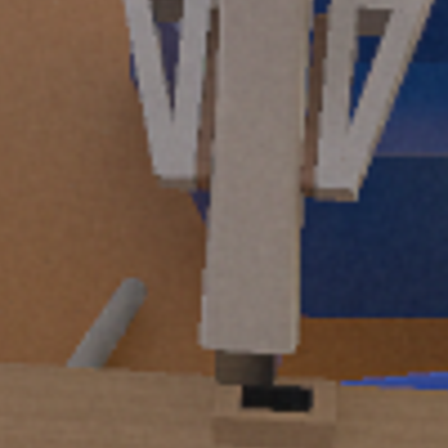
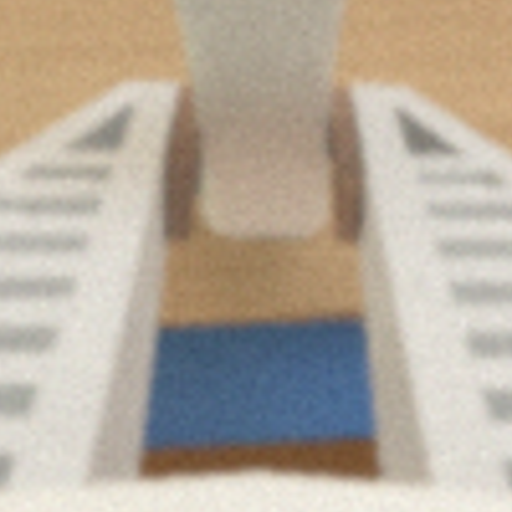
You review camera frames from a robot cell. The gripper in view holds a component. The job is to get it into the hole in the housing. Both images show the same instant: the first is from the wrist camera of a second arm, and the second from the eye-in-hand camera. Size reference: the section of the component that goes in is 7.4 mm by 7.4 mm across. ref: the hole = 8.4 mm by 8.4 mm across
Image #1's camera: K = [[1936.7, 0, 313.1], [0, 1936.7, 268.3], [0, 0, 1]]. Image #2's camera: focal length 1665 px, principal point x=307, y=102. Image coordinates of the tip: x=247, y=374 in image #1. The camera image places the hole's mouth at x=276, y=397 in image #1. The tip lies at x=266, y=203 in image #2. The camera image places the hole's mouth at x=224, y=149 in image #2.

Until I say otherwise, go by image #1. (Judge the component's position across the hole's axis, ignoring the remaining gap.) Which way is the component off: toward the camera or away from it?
Away from the camera, 5.9 mm.
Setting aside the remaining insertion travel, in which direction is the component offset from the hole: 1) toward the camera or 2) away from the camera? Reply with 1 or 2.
2
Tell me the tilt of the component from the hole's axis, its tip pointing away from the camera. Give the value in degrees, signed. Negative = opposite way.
+4
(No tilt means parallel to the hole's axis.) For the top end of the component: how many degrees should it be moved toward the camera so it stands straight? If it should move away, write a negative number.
-4°
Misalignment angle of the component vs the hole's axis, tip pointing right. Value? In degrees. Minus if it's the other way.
0
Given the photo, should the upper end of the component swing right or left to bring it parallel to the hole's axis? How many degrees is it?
0°
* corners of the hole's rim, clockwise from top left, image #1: x=244, y=383, x=311, y=387, x=310, y=412, x=240, y=408
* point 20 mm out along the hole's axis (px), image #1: x=285, y=241
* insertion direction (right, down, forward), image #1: [-0.06, 0.95, 0.30]
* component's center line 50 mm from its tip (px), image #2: x=261, y=32
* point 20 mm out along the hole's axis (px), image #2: x=218, y=103
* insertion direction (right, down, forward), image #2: [-0.02, 0.23, 0.97]
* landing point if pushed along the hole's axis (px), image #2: x=266, y=204
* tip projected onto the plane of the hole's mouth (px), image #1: x=247, y=378
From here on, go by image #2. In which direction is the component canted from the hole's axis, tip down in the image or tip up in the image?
down
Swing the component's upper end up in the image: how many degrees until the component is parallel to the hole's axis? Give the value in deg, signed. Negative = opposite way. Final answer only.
-4
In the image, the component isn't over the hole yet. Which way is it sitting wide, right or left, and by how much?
Right, 4.2 mm
